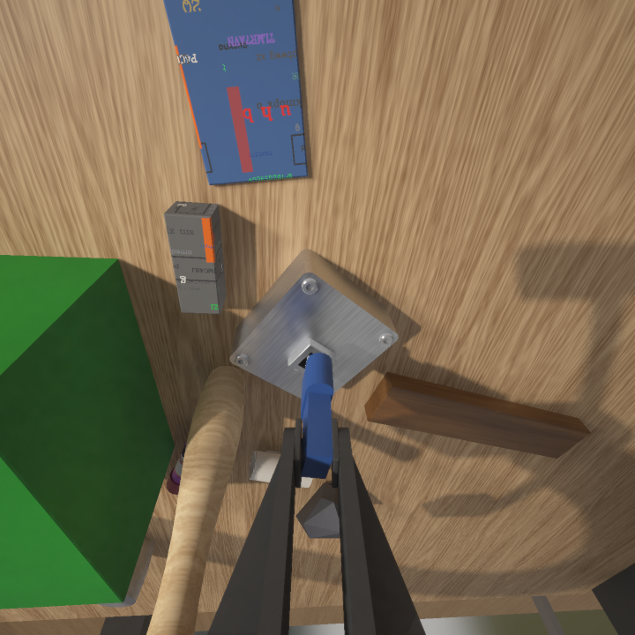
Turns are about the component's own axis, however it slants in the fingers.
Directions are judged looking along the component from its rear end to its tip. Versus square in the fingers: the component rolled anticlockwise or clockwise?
clockwise
